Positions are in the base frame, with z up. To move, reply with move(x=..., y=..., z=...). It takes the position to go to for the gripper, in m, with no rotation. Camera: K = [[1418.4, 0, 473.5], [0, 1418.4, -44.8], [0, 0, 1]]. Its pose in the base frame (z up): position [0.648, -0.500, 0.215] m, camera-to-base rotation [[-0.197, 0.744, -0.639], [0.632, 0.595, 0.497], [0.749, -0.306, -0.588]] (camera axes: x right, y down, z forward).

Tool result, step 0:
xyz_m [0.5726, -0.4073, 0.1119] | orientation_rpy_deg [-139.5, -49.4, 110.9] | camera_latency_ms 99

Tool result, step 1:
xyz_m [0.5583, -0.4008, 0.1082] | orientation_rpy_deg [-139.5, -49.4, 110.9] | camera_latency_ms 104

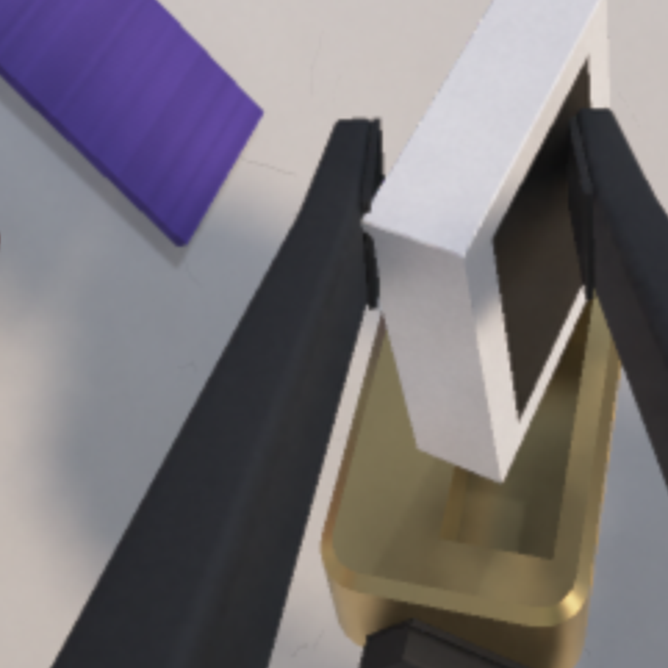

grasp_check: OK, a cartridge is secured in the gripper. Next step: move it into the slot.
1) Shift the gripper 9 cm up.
move(x=0.5583, y=-0.4008, z=0.1982)
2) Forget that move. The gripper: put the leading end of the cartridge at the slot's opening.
move(x=0.5612, y=-0.3901, z=0.1006)
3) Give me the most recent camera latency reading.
104 ms
